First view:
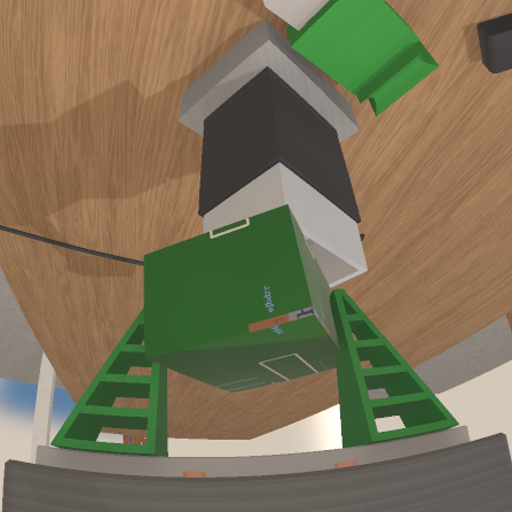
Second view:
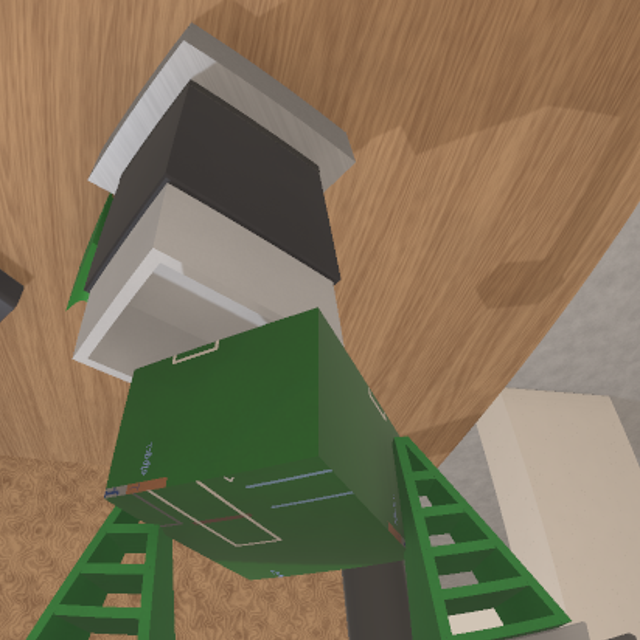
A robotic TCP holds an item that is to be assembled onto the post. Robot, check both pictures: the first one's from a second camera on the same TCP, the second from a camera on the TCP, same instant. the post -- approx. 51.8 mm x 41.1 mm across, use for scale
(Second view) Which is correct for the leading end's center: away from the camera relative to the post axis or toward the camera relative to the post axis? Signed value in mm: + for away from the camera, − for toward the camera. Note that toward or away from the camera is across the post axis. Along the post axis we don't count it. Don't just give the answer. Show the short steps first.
The second view: leading end at [280, 409], post at [205, 354]
The first view: leading end at [248, 272], post at [288, 269]
Let g be the gap along the axis, d the offset away from the second view's camera, and s the offset to the right in the second view
s ≈ 17.9 mm
In the second view it looks 12.6 mm out along the axis: 0.76 g + 0.65 d - 0.06 s = 12.6
In the first view it looks -0.6 mm out along the axis: 0.87 g - 0.48 d - 0.14 s = -0.6
Solving: g = 8.4 mm, d = 11.2 mm
Answer: 11.2

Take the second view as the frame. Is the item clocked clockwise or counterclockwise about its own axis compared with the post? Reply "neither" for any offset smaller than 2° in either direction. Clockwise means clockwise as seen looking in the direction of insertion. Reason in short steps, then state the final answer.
Across its leading end, its midline runs from [203, 429] to [369, 386]
Matched to the post, that would run from [227, 444] to [347, 366]
So it's rolled about 23° clockwise
Answer: Clockwise

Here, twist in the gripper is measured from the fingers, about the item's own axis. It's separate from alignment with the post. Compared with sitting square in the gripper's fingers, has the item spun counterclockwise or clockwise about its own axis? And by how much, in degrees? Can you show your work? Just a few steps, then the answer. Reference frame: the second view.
Across its leading end, its midline runs from [203, 429] to [369, 386]
Square in the fingers, that would run from [188, 407] to [374, 411]
So it's rolled about 26° counterclockwise
Answer: 26° counterclockwise

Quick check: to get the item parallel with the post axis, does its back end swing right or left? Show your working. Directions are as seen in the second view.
Leading end at [280, 409]
30 mm back along its center line: [275, 524]
If it were straight, that would be at [288, 524]
The difference has a component of 13.1 px left
At about 4.67 px/mm, that's 13.1 / 4.67 = 2.8 mm
Its back end leans asin(2.8 / 30) = 5° that way, so its leading end points right
Answer: Right

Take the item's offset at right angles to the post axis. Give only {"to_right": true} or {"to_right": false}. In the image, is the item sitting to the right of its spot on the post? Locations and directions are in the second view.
{"to_right": true}
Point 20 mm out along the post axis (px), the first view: [294, 317]
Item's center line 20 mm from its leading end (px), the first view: [256, 326]
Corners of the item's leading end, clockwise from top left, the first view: [144, 254], [287, 203], [328, 284], [222, 316]
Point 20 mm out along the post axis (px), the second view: [202, 425]
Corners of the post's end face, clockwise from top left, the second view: [152, 247], [344, 350], [242, 427], [72, 359]
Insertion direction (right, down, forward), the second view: [-0.07, -0.78, 0.62]
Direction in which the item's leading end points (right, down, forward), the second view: [0.02, -0.78, 0.62]
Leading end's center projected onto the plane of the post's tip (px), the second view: [278, 382]
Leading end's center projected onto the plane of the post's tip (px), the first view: [247, 251]

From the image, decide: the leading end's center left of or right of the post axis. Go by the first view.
Left

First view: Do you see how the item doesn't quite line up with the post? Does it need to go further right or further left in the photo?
It needs to go further right.
